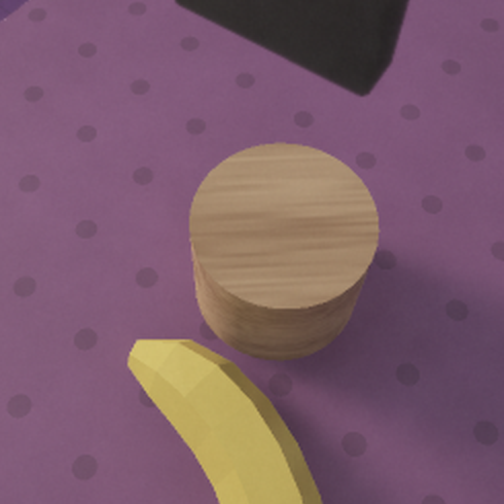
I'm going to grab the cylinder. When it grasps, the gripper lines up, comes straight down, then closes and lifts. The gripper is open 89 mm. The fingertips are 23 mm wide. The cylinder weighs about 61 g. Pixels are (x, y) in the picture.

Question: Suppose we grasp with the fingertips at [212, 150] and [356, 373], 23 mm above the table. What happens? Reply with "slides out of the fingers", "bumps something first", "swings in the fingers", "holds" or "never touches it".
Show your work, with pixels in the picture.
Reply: Way in: clear.
The fingers overlap it by 20 mm from their tips.
Width at the pads: 54 mm
Once gripped, the pads press on it head-on.
Weight: about 61 g
Center of mass: [279, 255], 1 mm horizontally from the middle of where it's gripped
The pads can hold that.
Answer: holds
